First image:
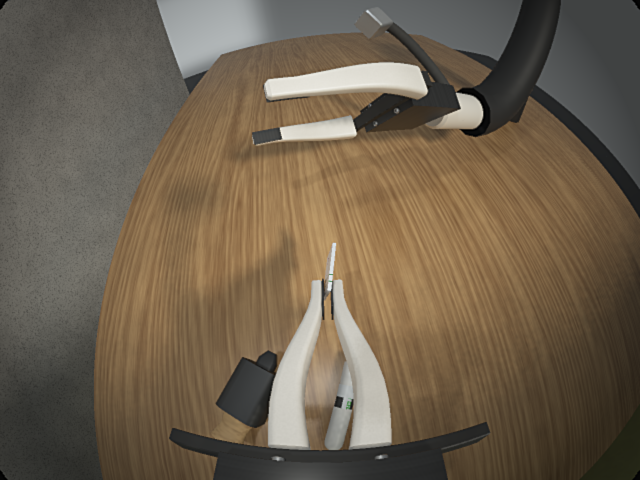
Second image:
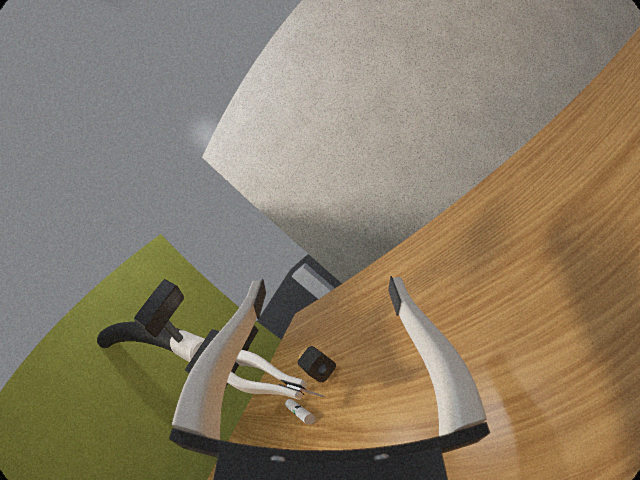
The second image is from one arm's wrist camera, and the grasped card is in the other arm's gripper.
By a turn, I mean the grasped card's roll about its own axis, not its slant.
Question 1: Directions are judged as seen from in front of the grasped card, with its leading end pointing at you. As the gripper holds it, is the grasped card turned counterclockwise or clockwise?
Counterclockwise
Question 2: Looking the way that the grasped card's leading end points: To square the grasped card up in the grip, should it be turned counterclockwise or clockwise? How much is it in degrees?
9° counterclockwise
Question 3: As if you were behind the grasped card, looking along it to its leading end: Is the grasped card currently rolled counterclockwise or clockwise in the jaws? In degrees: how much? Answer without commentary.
9° clockwise
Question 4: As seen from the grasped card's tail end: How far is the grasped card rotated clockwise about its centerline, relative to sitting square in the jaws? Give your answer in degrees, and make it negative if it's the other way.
9
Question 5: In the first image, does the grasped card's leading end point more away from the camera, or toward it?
Away
